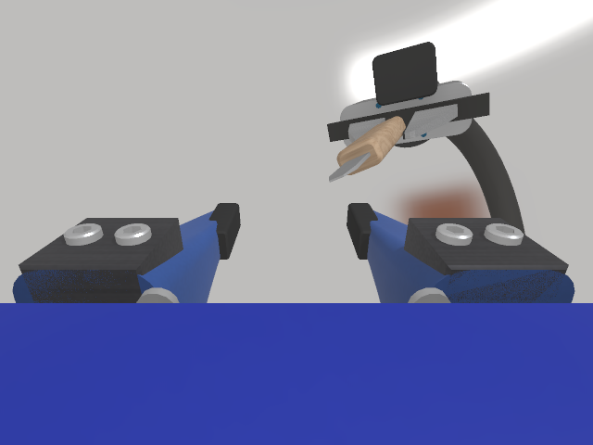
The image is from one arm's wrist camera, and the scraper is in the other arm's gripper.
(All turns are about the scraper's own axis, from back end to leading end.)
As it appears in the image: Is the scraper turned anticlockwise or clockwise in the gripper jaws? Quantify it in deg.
16° anticlockwise
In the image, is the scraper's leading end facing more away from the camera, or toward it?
toward
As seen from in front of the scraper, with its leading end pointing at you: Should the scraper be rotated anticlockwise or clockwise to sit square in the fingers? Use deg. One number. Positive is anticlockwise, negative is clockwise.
-16
